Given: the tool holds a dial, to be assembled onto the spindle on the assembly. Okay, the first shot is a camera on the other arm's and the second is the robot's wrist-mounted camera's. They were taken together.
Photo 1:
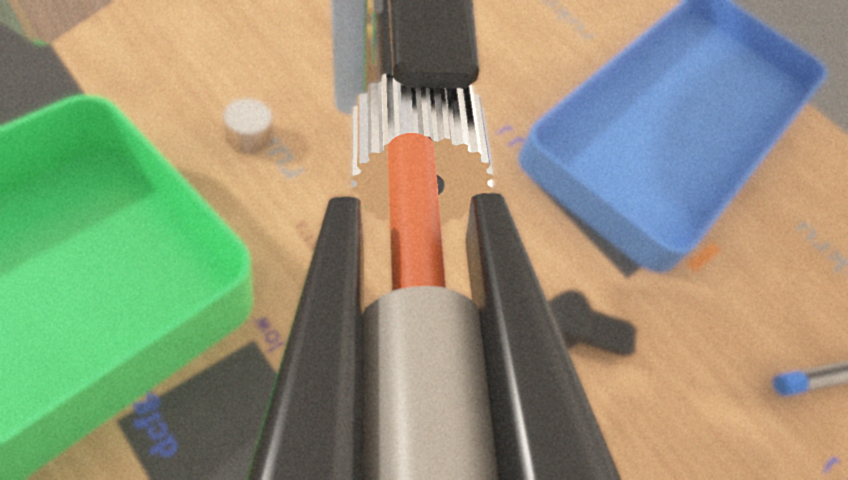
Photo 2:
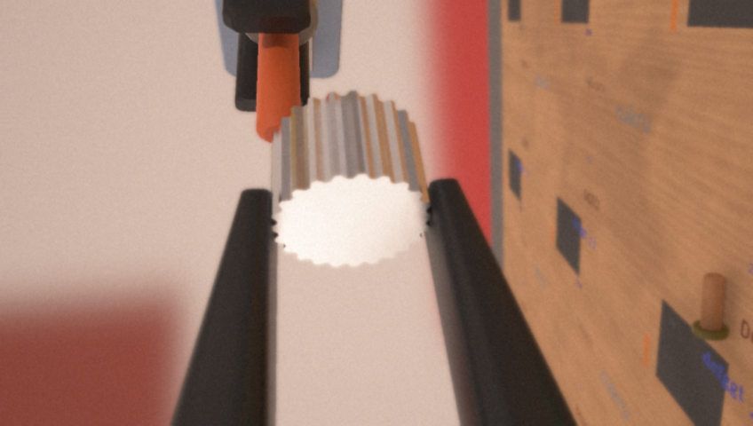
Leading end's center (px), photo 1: (422, 186)
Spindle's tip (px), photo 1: (410, 142)
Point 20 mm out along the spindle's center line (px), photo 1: (405, 59)
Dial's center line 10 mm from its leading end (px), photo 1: (419, 143)
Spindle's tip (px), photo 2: (278, 135)
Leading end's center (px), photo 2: (345, 145)
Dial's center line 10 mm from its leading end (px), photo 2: (349, 192)
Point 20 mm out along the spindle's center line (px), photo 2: (278, 238)
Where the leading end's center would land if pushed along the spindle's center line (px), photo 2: (345, 144)
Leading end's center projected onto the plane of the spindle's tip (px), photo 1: (422, 187)
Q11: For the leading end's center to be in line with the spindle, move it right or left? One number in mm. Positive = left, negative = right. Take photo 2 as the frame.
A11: +11.0
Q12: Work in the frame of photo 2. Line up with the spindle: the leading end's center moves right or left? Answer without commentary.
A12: Left
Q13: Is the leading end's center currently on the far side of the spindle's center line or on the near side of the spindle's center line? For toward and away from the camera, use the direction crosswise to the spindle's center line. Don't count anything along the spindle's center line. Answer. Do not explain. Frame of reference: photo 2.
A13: Far side
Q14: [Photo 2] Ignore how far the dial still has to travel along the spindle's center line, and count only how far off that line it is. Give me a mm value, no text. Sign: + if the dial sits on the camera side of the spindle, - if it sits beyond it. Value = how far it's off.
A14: -2.7
